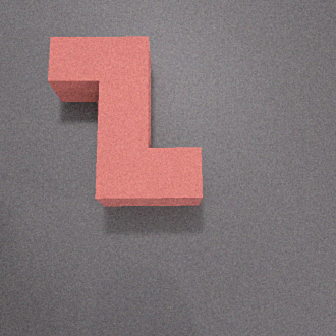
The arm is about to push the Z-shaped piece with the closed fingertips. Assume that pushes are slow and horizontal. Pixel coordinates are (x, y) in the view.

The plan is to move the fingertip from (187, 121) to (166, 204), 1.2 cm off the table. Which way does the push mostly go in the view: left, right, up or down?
down

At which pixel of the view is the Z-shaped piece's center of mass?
(126, 122)

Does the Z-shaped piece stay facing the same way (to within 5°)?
No.
